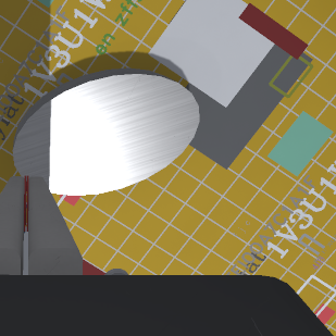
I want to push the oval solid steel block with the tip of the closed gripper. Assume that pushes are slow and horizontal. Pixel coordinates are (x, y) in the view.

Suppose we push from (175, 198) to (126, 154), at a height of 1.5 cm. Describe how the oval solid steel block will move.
It slides along with almost no turn.
